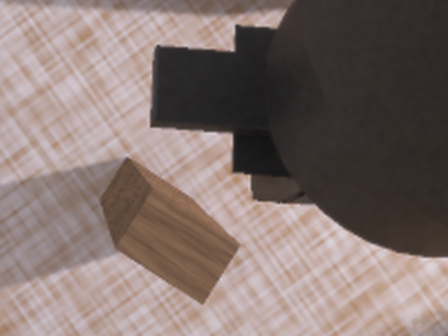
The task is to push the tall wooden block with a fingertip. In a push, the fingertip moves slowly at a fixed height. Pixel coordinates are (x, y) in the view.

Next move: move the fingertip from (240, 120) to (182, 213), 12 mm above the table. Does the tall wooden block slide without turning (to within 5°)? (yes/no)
no

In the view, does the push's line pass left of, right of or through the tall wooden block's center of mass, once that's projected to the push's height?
Right of it

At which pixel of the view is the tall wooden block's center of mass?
(158, 218)

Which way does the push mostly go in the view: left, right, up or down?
down
